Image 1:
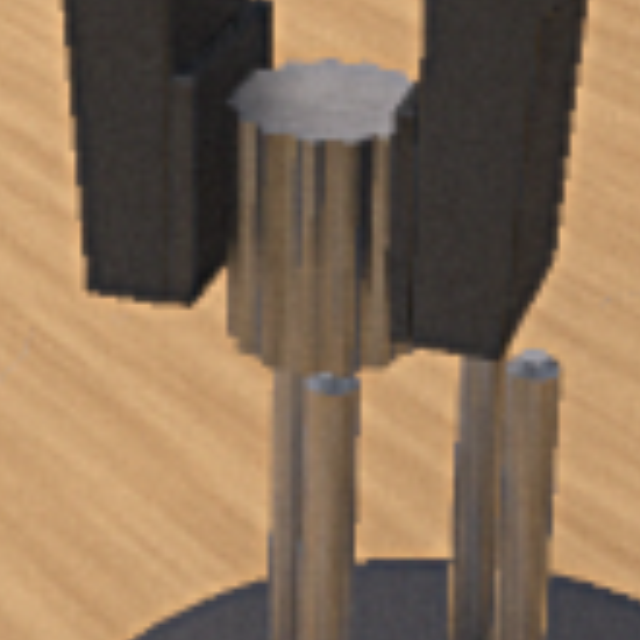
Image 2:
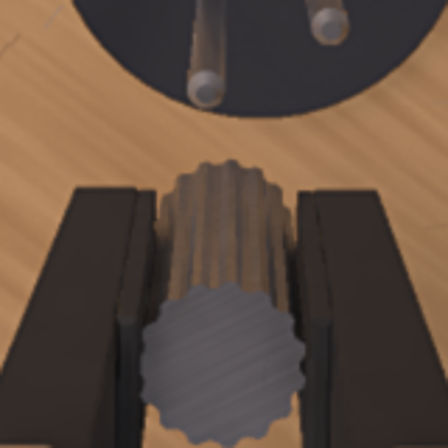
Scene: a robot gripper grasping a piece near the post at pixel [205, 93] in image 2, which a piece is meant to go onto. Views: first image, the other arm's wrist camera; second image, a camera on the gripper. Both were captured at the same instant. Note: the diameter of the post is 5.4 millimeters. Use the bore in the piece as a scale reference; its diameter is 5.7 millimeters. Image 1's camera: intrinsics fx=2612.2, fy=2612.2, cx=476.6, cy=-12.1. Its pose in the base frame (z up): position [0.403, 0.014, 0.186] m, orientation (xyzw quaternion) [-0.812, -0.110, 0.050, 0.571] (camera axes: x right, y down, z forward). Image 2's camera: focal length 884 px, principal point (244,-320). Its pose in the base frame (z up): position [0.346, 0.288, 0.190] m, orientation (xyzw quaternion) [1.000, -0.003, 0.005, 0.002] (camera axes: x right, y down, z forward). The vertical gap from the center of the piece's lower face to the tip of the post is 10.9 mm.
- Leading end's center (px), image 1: (326,327)
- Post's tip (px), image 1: (333,369)
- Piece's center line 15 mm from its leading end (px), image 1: (329,177)
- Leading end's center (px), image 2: (223,226)
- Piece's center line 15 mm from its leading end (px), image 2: (222,312)
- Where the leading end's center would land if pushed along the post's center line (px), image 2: (224,178)
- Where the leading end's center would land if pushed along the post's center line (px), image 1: (323,434)

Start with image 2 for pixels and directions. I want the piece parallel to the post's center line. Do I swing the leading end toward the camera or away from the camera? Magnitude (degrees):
1 deg away

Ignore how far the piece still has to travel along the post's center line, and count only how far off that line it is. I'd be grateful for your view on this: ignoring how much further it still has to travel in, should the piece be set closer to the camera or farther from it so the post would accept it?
closer

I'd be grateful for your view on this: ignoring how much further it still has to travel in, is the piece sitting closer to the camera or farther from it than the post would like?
farther

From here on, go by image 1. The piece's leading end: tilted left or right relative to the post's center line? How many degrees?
0 deg
